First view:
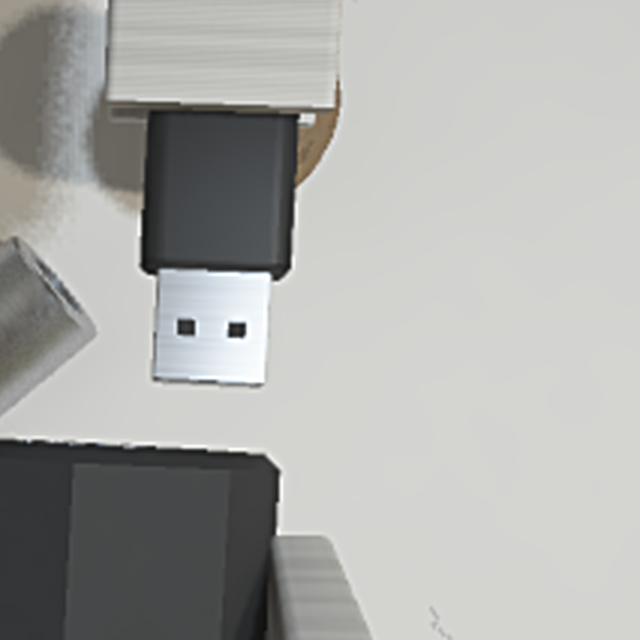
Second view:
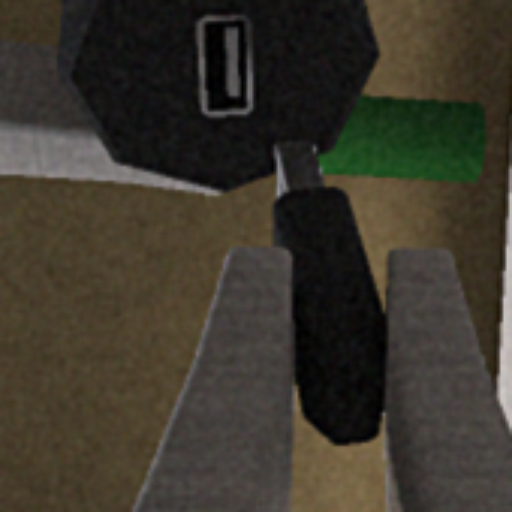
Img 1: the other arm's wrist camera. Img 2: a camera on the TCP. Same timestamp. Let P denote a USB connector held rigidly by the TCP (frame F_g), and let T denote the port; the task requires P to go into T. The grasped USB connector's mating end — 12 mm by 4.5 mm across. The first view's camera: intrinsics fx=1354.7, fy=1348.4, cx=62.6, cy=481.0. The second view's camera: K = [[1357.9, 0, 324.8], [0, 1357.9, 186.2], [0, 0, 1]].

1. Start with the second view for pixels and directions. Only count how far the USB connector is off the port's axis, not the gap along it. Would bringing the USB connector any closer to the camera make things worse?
No
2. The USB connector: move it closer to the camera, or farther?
Closer
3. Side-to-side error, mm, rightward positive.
6 mm
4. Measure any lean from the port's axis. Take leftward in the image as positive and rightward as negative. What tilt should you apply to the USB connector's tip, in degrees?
-3°
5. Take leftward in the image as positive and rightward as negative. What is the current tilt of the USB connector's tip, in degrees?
3°
